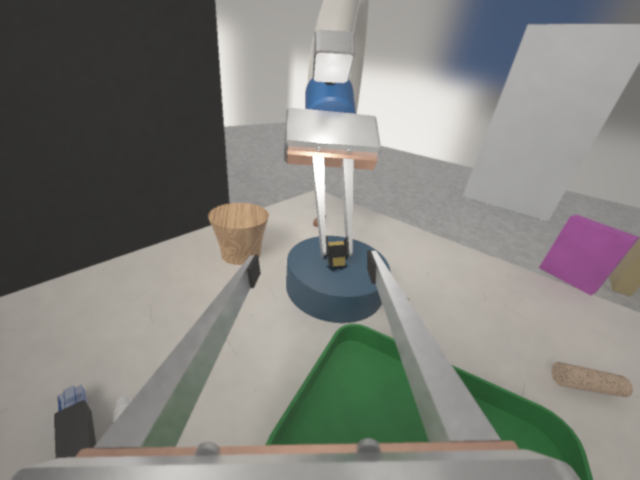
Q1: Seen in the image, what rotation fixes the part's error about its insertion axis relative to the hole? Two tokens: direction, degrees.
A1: anticlockwise 35
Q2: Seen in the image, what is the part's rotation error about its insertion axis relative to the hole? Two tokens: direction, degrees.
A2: clockwise 35
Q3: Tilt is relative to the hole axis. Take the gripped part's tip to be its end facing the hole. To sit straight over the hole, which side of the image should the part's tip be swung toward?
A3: Left
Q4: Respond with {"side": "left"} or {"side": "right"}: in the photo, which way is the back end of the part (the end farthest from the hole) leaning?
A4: {"side": "left"}
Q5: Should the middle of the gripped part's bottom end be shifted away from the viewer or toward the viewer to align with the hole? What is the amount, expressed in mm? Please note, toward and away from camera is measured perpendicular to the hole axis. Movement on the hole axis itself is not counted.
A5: 1 mm toward
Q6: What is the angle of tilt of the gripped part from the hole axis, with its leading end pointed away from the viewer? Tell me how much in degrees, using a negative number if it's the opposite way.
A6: -6
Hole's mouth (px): (337, 266)
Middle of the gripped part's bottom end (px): (336, 264)
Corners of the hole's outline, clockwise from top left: (326, 266), (340, 260), (348, 266), (334, 272)
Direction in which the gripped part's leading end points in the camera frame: [0.05, 0.92, 0.39]
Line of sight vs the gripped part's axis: 62°
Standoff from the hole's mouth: 2 mm
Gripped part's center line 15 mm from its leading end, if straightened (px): (338, 251)
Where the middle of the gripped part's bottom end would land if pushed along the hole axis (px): (336, 265)
